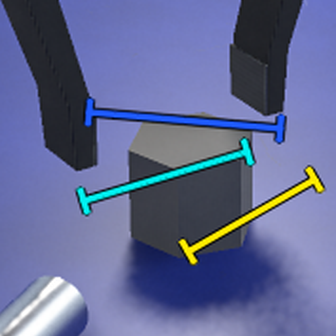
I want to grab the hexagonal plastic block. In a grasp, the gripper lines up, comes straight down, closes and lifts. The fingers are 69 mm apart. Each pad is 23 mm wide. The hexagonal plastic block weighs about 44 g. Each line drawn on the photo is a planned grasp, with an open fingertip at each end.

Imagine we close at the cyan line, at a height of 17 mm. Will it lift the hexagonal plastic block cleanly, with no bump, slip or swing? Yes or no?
Yes
